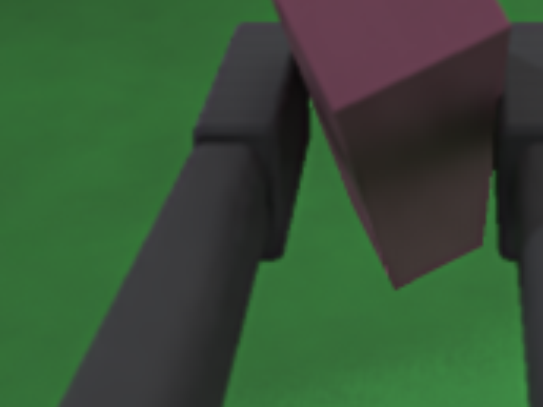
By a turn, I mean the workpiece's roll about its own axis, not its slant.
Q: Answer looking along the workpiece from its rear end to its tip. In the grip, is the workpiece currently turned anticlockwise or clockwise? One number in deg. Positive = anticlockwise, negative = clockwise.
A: 27

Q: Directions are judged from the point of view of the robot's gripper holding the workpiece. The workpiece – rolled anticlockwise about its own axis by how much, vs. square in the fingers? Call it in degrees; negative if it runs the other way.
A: 27

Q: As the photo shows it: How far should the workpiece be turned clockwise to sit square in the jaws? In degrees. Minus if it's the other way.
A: 27
